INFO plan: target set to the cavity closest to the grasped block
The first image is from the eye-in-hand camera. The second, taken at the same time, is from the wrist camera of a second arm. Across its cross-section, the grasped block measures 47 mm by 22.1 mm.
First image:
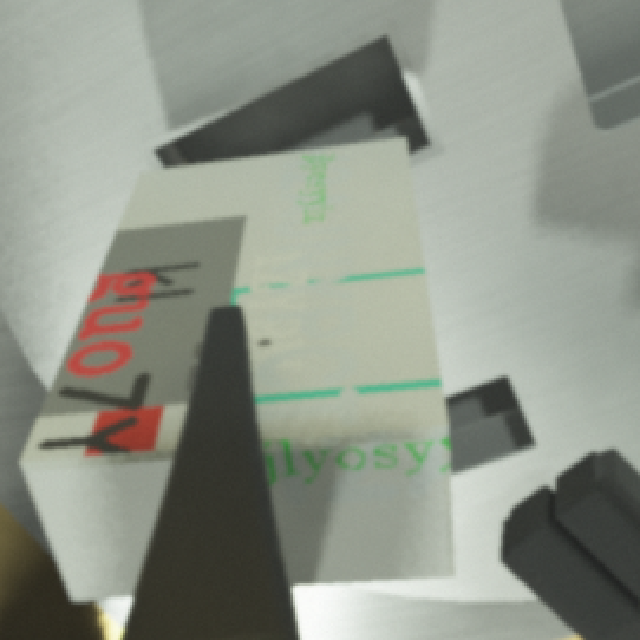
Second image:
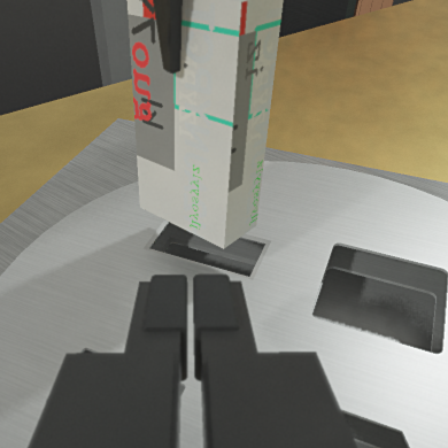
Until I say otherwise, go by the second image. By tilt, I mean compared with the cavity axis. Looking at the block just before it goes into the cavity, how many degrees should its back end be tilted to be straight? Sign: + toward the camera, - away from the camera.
+6°

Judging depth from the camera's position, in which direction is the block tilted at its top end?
Away from the camera's position

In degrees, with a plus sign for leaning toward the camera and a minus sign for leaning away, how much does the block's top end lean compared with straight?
-6°

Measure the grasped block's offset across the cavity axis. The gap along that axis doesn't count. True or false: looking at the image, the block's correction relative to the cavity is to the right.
True

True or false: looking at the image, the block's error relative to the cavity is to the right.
False

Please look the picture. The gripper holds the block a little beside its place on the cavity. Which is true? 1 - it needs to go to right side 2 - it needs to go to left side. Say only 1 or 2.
1

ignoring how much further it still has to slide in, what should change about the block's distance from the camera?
make it farther

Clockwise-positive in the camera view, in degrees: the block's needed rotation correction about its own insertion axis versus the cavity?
-18°

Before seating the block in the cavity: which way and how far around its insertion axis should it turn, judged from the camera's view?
counterclockwise 18°
